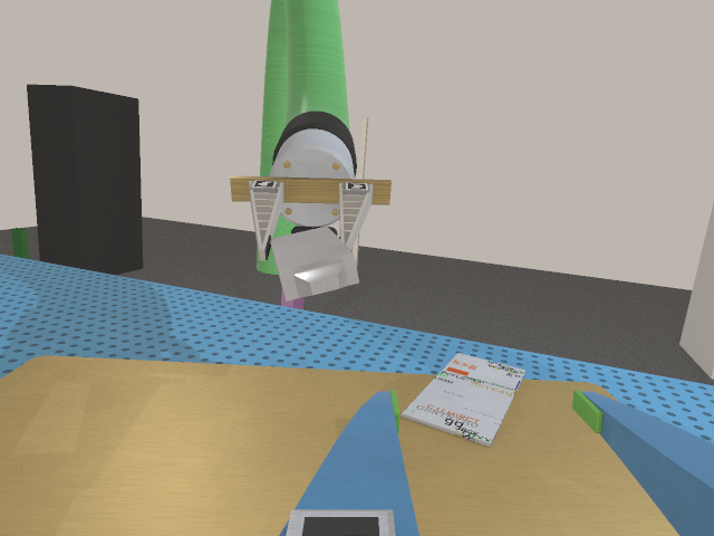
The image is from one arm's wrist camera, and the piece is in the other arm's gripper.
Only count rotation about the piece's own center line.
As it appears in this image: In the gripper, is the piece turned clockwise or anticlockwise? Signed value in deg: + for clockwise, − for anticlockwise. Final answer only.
-13

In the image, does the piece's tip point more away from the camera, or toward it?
toward

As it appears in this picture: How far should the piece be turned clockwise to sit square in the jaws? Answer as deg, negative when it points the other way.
13
